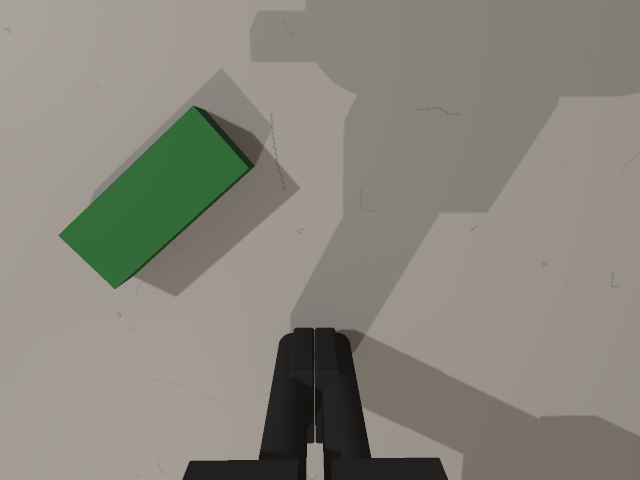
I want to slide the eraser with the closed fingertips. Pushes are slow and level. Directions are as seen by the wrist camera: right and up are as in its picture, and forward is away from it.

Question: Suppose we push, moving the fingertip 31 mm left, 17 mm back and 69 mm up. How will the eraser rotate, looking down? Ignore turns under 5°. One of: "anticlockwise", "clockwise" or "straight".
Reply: anticlockwise
